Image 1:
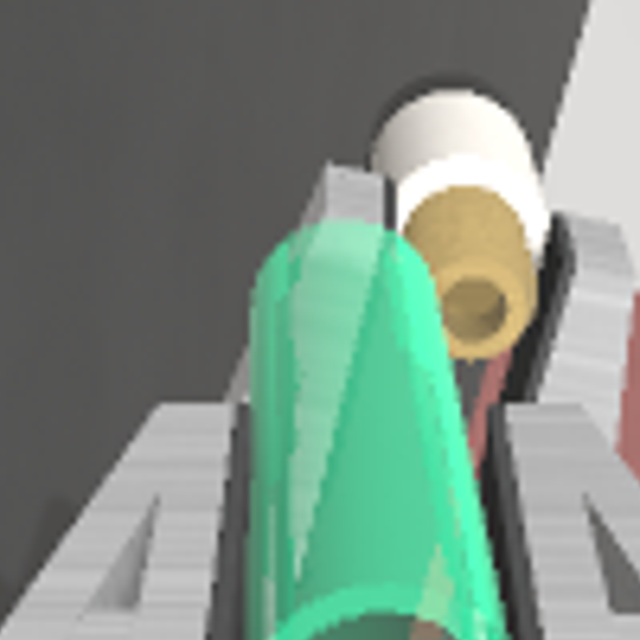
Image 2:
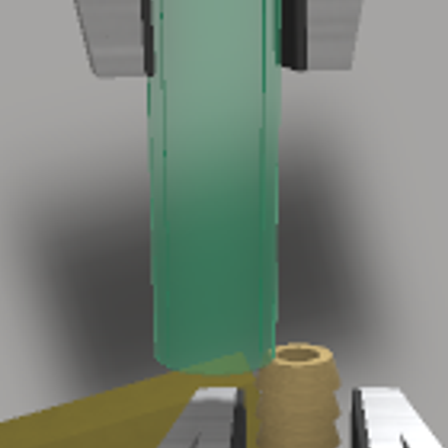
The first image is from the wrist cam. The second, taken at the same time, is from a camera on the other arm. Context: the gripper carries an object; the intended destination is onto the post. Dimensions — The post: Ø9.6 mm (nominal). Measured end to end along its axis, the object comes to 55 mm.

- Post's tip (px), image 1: (473, 309)
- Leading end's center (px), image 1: (343, 307)
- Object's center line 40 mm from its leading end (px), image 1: (368, 563)
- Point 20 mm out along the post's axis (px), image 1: (491, 421)
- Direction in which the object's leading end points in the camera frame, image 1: [0.00, -0.45, 0.89]
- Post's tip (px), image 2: (297, 354)
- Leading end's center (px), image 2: (215, 357)
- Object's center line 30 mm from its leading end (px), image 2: (213, 63)
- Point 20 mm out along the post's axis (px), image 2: (296, 168)
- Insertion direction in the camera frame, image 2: [0.01, 0.92, 0.39]
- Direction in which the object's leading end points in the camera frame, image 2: [-0.02, 0.92, 0.39]
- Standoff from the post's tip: 0.3 mm
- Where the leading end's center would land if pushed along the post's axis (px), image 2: (215, 360)
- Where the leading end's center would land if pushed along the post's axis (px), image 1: (343, 305)
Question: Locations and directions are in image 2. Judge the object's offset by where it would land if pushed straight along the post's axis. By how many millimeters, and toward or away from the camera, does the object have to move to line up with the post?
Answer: 1.4 mm away from the camera.
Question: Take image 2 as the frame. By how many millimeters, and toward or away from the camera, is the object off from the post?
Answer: 1.4 mm toward the camera.
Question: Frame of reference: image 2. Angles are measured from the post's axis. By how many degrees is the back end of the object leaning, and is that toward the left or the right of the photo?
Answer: 1.6°, toward the right.
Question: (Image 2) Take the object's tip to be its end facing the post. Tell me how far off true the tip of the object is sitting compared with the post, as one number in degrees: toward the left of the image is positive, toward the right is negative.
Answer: 1.6°
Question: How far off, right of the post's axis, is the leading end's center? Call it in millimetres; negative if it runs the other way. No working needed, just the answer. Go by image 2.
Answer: -9.0
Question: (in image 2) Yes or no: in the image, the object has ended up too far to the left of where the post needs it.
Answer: Yes
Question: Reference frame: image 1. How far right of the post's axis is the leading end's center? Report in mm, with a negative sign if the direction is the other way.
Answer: -9.0
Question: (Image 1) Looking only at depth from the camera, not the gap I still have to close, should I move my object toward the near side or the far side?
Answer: Toward the far side.
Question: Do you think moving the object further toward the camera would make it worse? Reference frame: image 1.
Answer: Yes
